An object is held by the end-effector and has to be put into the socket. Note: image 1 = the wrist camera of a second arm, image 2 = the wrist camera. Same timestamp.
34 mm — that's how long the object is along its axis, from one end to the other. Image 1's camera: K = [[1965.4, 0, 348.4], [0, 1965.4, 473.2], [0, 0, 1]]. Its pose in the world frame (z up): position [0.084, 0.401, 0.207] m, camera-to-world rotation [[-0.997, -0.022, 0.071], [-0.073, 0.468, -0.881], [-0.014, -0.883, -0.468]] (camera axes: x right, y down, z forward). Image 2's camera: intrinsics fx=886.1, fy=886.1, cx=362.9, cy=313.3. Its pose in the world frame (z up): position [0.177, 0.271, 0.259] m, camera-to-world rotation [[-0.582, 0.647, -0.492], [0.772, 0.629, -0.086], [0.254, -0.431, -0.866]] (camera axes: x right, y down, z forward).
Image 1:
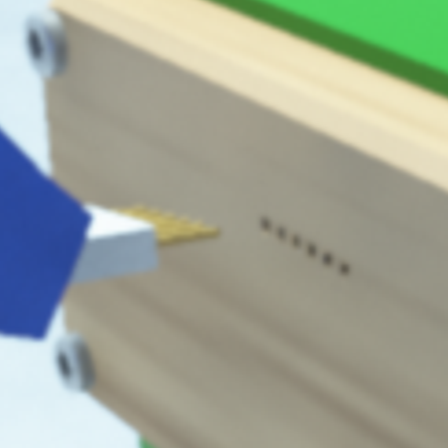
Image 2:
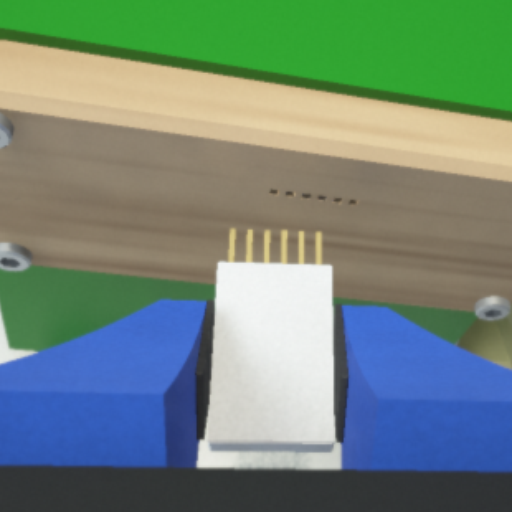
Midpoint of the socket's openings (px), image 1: (303, 246)
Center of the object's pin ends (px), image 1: (180, 221)
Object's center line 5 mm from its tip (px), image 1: (129, 230)
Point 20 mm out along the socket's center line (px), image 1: (97, 299)
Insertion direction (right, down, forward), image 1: [0.83, -0.27, 0.49]
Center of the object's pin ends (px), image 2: (275, 231)
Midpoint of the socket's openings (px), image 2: (314, 197)
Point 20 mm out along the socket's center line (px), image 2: (313, 311)
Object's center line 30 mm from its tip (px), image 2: (271, 417)
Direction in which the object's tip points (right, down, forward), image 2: [-0.03, -0.87, 0.50]
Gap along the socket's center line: 9 mm
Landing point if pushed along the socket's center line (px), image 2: (277, 184)
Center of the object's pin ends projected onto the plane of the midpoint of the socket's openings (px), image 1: (264, 201)
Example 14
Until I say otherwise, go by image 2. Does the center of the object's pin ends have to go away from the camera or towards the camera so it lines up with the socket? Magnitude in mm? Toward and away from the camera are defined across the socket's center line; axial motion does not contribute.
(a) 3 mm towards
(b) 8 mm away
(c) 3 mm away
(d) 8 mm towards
c
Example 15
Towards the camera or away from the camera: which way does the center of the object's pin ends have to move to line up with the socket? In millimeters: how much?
Away, 3 mm
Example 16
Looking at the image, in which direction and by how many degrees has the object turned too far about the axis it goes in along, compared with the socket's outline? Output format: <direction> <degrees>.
counterclockwise 9
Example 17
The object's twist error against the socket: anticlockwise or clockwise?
The twist error is anticlockwise.
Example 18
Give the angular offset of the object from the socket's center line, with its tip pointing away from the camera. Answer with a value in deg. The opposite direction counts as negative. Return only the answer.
4
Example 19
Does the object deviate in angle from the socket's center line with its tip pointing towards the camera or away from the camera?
Away
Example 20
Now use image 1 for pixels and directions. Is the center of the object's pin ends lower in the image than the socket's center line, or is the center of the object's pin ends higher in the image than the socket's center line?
Higher
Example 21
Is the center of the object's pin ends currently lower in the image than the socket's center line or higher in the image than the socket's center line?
Higher
